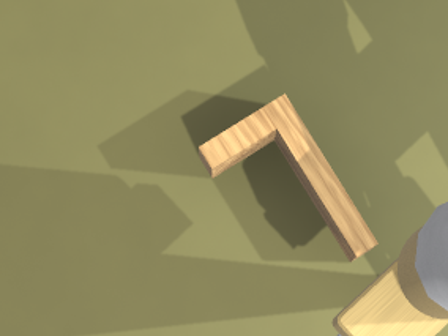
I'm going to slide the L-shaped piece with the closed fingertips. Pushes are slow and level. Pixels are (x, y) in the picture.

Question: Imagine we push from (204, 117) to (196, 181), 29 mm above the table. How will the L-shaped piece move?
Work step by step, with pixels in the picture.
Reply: In the picture, it goes mostly down.
The center of mass is at (293, 169). Projected to the push's height, it's at (295, 165).
The push's line passes left of the center of mass.
Pushing down, left of the center of mass, turns it counterclockwise.
Answer: It slides, and turns counterclockwise by about 20° (seen from above).
